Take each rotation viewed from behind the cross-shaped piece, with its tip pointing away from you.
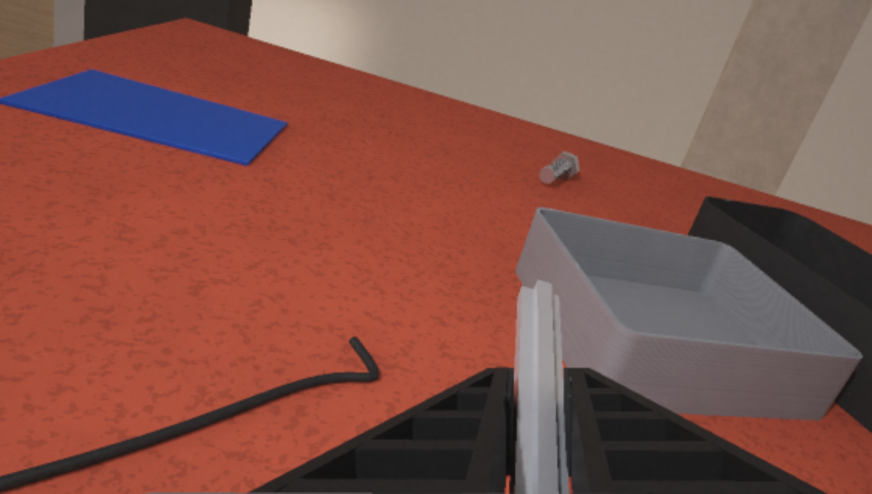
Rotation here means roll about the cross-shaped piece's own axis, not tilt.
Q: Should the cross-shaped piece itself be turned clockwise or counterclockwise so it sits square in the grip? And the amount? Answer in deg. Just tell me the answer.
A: Counterclockwise, 18 degrees
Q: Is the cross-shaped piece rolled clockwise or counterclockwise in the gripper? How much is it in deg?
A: Clockwise, 18 degrees
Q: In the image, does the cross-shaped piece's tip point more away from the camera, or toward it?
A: Away
